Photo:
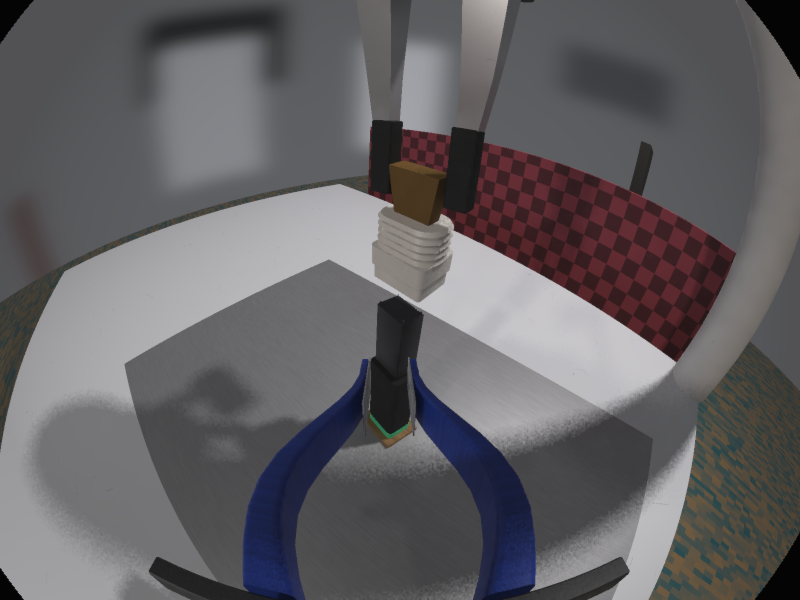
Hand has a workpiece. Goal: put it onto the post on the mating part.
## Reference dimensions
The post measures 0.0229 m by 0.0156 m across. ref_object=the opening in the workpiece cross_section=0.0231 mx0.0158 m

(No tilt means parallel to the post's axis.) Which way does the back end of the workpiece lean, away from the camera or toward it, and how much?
Toward the camera, 6 degrees.
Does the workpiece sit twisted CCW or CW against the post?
It sits twisted 10° CCW.
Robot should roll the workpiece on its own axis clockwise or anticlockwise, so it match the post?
clockwise
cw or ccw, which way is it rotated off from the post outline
ccw
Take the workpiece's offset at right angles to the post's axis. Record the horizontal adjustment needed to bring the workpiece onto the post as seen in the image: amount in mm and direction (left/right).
3.2 mm left
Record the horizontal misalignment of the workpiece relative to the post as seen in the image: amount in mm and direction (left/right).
3.2 mm right
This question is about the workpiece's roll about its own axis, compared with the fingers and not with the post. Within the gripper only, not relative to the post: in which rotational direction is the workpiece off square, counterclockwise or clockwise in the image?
Clockwise
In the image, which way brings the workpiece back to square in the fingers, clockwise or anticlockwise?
anticlockwise
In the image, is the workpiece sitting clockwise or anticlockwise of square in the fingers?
clockwise
